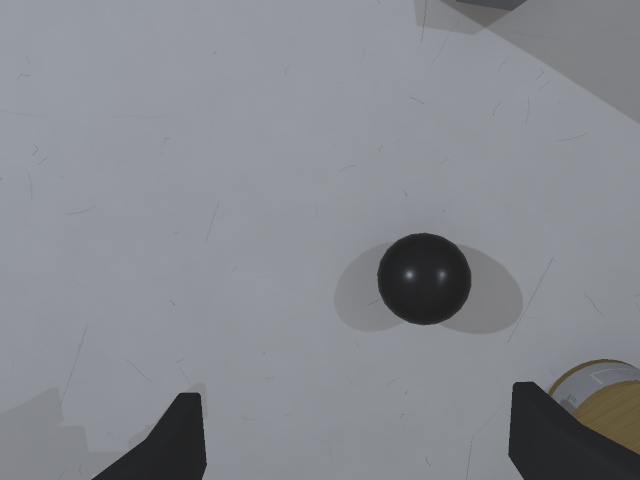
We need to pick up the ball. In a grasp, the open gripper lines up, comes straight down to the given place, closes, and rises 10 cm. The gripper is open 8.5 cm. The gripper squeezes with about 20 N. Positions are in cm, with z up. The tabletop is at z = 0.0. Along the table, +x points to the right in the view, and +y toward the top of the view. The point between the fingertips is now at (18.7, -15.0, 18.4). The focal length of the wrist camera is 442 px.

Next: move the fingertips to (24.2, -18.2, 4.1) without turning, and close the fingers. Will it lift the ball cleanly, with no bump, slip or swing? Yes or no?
No

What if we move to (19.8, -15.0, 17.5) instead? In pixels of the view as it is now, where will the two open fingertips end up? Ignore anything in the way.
(248, 412) and (533, 402)

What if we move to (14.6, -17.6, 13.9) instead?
(129, 419) and (348, 412)

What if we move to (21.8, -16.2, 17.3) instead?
(315, 441) and (589, 432)
